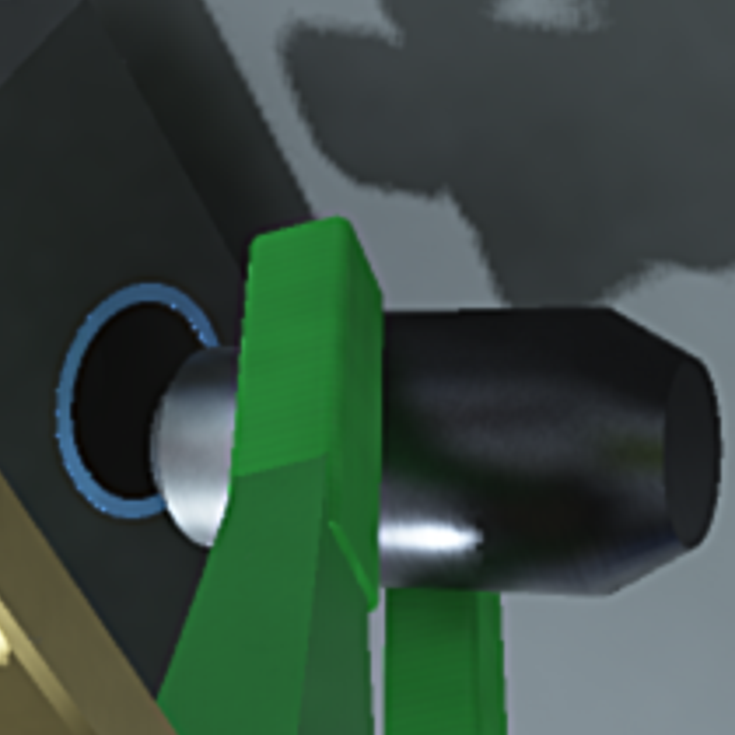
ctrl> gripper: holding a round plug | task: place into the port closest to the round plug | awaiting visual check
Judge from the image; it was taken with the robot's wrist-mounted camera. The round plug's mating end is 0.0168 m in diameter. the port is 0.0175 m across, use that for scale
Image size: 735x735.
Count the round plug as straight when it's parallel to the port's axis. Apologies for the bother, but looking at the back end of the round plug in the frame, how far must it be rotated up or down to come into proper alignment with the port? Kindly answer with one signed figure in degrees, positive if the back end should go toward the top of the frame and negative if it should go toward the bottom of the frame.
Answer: -7°
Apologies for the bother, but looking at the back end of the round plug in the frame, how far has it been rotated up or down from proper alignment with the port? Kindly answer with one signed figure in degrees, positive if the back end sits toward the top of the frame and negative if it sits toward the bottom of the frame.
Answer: +7°
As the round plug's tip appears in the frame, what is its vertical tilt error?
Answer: Tip tilted down
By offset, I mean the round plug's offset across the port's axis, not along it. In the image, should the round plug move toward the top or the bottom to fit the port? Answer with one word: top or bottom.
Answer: top
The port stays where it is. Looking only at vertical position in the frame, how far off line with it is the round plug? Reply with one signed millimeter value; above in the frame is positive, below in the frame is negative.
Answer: -3.2 mm
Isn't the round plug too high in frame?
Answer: No
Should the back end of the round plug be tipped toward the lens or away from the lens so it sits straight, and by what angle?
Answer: Toward the lens, 9°
